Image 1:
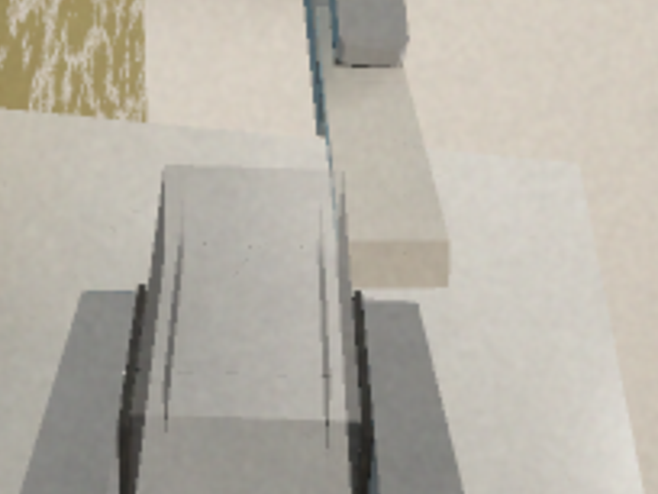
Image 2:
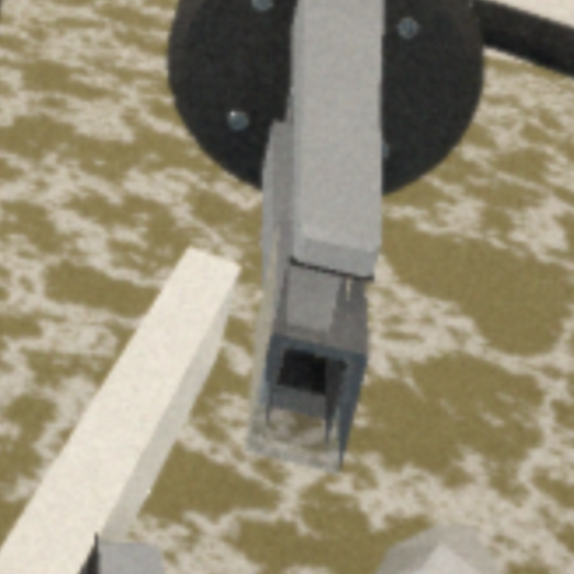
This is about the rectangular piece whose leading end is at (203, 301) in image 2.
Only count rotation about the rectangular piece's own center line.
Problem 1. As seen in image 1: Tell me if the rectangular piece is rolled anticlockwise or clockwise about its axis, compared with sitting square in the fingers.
Anticlockwise
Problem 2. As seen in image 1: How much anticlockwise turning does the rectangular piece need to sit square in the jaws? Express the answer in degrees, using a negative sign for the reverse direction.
-8.6
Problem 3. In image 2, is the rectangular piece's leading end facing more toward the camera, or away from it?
Away
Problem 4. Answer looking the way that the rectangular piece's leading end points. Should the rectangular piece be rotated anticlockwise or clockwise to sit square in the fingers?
Anticlockwise
